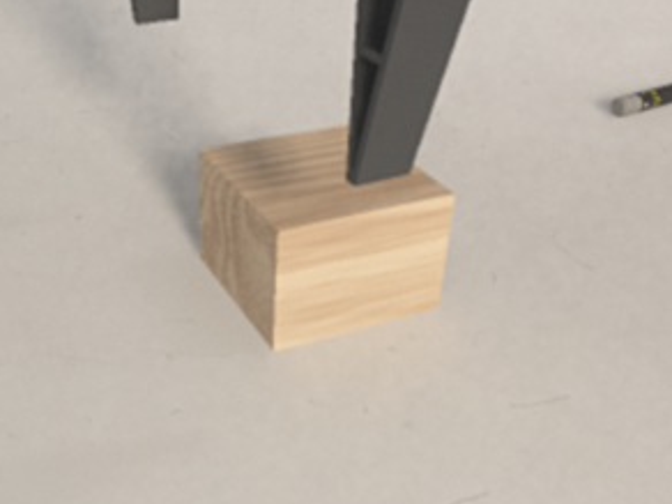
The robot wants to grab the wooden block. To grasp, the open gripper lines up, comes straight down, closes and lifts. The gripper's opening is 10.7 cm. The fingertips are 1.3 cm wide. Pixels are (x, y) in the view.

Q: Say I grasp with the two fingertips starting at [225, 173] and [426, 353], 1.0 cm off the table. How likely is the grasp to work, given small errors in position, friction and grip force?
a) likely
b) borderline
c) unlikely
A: a
